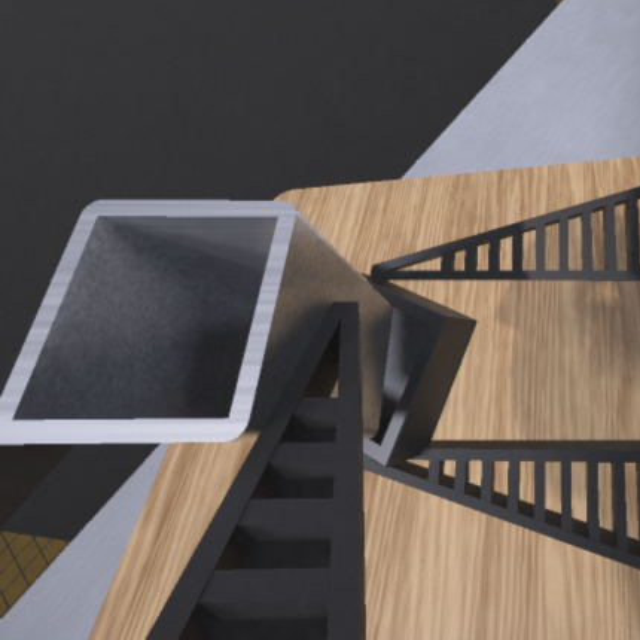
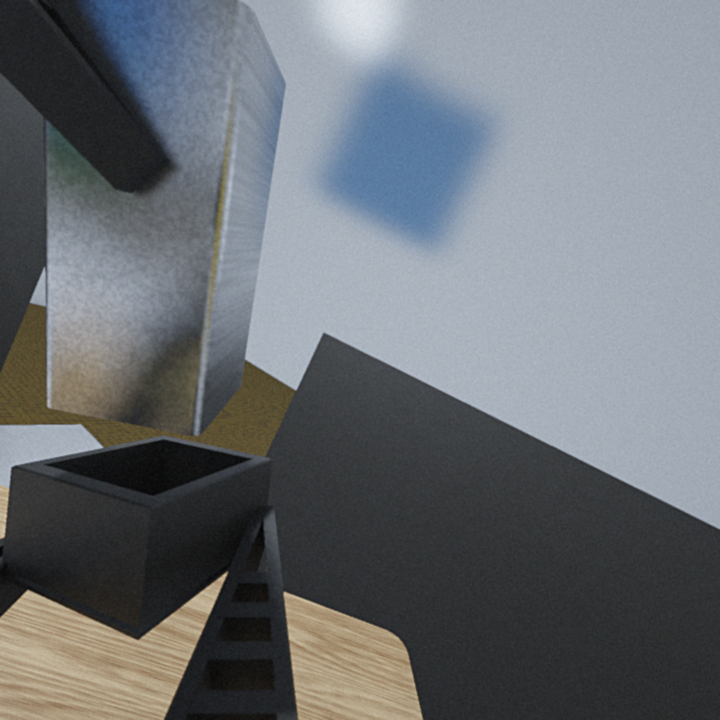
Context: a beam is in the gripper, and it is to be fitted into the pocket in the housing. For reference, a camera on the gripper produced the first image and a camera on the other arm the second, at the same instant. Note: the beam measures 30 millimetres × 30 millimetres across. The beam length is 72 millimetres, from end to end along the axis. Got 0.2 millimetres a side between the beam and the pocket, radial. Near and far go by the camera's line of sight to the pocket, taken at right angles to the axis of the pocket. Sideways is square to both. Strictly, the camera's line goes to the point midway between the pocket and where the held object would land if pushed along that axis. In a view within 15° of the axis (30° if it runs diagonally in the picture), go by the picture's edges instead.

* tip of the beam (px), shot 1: [323, 367]
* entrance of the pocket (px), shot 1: [360, 359]
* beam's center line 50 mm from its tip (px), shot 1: [231, 334]
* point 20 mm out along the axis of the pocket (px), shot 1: [314, 360]
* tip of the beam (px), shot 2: [160, 393]
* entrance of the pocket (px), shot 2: [159, 461]
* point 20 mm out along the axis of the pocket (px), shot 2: [167, 376]
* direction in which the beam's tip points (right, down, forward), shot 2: [-0.23, 0.93, 0.29]
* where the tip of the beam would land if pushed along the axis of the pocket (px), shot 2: [153, 460]
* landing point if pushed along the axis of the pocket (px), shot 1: [359, 365]

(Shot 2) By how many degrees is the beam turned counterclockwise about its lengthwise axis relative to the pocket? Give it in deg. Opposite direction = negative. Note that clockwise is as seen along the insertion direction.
23

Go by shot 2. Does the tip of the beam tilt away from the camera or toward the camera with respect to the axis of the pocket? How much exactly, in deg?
away, 18°

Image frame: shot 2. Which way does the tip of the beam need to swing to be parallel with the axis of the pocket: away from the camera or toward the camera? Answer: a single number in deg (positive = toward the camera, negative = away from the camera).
18

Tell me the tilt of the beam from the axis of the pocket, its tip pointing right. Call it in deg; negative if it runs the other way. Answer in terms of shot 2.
1

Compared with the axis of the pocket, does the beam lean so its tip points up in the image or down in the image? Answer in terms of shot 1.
down

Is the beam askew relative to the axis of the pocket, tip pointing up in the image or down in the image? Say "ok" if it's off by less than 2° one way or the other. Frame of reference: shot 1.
down
